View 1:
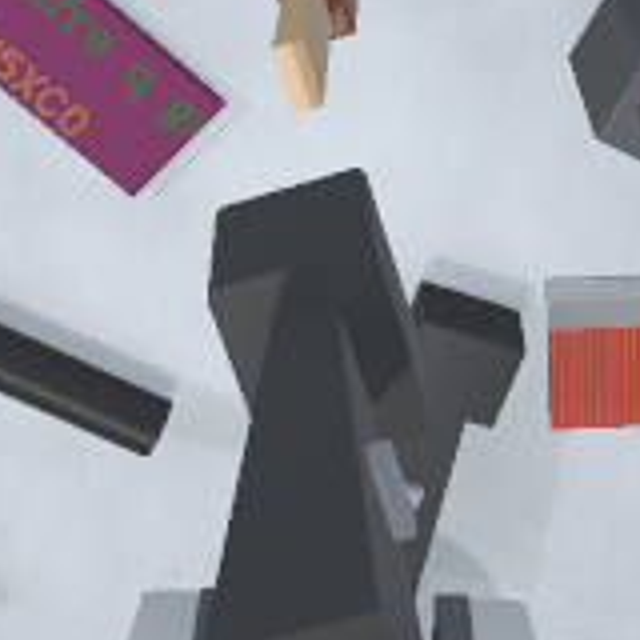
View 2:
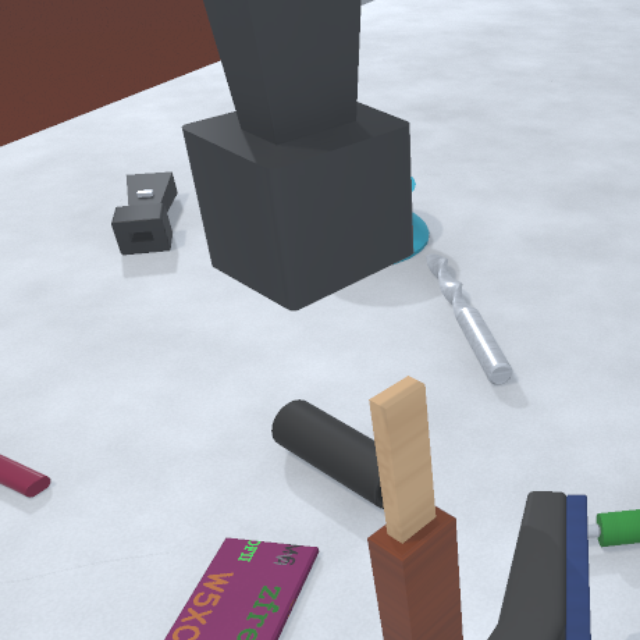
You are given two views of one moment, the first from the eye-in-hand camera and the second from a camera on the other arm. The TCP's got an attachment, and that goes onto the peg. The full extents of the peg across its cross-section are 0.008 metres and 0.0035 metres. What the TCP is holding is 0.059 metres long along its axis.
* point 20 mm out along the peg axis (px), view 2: (384, 269)
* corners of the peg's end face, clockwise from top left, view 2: (368, 399), (408, 375), (425, 384), (385, 408)
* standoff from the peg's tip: 25.4 mm
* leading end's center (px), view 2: (316, 260)
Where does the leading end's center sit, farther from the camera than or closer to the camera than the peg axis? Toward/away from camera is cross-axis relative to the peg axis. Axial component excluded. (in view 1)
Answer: farther
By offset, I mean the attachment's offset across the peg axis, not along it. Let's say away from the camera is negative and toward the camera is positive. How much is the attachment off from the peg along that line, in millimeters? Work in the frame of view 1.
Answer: -9.5 mm
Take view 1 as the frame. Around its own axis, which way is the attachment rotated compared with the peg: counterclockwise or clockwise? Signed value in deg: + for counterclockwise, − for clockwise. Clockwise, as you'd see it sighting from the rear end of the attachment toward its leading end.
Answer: 1
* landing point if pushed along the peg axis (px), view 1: (327, 162)
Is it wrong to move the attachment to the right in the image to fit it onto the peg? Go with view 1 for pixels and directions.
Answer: Yes
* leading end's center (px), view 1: (318, 274)
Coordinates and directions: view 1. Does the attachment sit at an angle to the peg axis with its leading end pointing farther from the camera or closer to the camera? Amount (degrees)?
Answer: farther, 1 degree
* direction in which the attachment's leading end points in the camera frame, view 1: [-0.05, -0.32, 0.95]
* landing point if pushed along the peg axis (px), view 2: (344, 426)
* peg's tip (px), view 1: (297, 77)
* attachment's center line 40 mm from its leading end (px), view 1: (331, 548)
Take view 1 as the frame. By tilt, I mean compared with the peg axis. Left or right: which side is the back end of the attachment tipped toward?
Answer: Right
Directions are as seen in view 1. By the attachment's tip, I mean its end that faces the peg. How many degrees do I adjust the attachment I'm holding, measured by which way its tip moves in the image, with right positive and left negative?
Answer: 4°
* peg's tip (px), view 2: (397, 391)
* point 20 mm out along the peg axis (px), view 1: (285, 153)
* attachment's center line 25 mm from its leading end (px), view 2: (289, 34)
